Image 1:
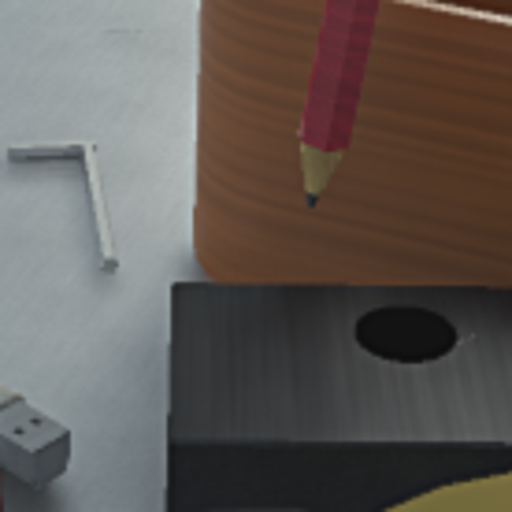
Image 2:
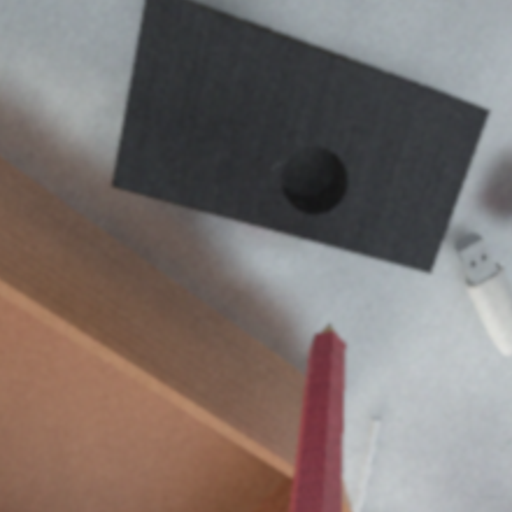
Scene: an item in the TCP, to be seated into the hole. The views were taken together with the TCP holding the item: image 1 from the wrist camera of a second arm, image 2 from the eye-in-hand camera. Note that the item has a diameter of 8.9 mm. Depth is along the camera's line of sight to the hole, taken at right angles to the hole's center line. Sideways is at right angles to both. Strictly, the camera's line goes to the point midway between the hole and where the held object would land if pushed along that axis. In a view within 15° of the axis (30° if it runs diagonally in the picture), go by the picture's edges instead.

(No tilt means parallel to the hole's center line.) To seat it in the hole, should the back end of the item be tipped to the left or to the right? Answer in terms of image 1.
left

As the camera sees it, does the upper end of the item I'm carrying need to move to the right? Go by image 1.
No

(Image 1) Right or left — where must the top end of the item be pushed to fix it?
It must be pushed to the left.

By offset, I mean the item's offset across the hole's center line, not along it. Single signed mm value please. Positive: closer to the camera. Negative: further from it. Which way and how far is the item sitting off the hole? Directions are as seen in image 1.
-30.8

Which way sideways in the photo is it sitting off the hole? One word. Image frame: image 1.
left

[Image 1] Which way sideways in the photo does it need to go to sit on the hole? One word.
right

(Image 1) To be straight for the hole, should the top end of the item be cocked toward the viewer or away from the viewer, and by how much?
Toward the viewer, 6°

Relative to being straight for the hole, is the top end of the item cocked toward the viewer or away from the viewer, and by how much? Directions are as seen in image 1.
Away from the viewer, 6°
